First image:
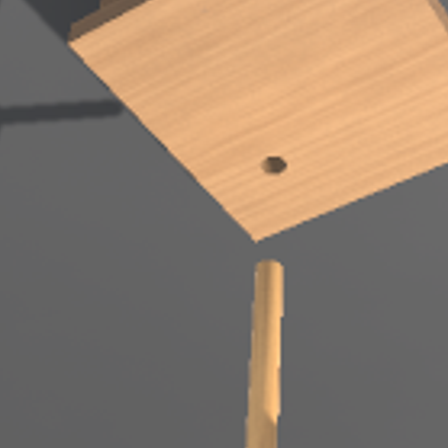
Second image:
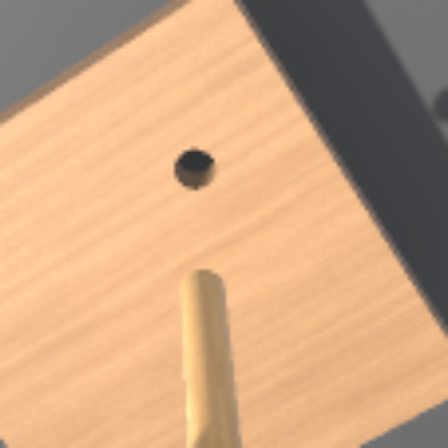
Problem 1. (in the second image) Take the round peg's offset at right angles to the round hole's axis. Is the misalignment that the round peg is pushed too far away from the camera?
Yes
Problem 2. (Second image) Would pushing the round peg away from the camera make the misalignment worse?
Yes
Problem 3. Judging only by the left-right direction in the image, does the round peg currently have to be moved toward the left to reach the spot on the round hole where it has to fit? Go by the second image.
Yes
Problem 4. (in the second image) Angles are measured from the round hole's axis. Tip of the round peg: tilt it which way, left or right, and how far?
2° to the right
